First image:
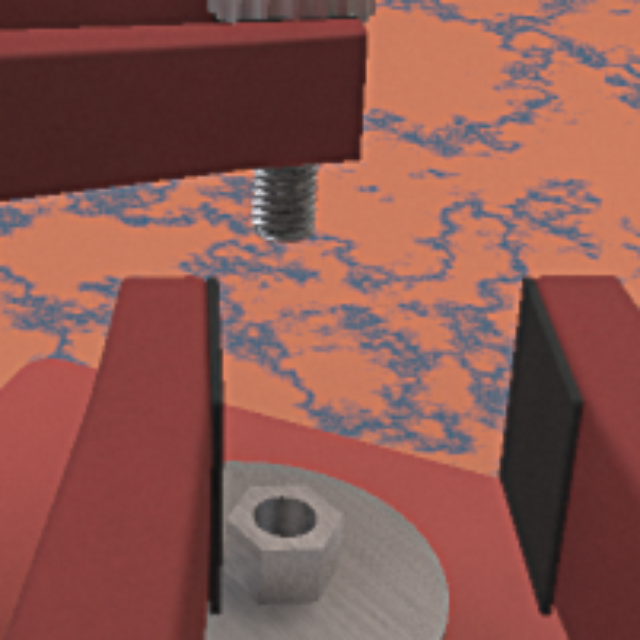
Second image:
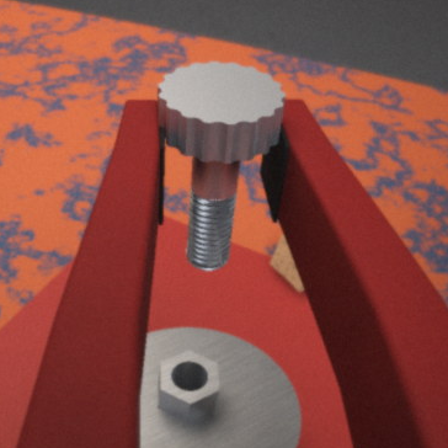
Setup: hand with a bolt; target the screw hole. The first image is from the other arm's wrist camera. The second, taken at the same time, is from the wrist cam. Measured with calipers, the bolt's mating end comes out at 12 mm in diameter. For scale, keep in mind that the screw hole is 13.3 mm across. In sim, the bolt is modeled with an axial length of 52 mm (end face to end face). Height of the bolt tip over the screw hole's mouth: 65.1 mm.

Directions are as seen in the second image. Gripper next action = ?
Tilt the bolt's rear end 2° right, pivoting on its bottom. Shift the bolt 1 mm right and 4 mm away from the camera. Then push it straight in.
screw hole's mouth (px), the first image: [285, 516]
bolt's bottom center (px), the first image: [283, 230]
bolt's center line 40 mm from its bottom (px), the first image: [291, 22]
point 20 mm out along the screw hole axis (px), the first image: [290, 436]
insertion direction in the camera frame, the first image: [-0.02, 0.88, 0.48]
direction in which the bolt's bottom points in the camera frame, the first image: [0.00, 0.90, 0.44]
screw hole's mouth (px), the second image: [189, 376]
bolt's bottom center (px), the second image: [207, 256]
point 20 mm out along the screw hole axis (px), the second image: [195, 343]
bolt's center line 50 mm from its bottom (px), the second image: [221, 98]
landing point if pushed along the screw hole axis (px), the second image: [185, 384]
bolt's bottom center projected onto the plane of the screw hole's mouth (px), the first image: [265, 512]
